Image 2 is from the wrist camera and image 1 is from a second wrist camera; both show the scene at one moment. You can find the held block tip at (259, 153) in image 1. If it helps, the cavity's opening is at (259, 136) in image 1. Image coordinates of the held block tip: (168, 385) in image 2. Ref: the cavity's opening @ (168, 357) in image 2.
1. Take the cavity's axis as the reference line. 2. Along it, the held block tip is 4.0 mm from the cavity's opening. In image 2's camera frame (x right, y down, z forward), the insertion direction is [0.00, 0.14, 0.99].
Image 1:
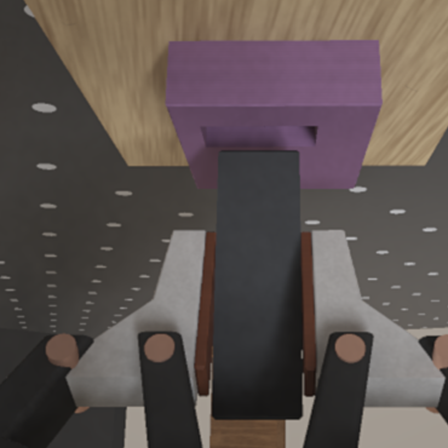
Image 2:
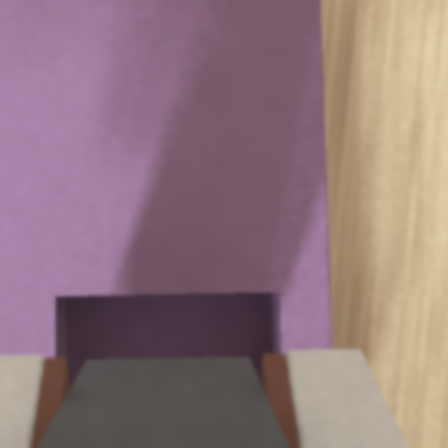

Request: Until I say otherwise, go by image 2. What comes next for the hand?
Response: It's lined up and straight, so guide it straight in.

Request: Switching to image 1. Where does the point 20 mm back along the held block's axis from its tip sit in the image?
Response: (258, 258)

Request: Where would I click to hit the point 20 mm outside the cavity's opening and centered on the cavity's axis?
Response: (259, 239)

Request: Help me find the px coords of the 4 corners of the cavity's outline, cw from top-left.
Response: (199, 126), (318, 126), (315, 146), (205, 146)

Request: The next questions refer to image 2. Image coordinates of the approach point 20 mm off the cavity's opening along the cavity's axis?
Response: (166, 389)

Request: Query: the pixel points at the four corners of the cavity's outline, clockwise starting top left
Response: (54, 295), (280, 291), (283, 419), (55, 423)

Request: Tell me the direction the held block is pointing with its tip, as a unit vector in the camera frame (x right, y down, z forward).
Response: [0.00, 0.13, 0.99]

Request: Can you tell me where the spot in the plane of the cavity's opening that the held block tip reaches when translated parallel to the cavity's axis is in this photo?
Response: (168, 379)

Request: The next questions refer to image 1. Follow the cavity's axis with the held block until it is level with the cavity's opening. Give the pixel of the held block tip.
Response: (259, 133)
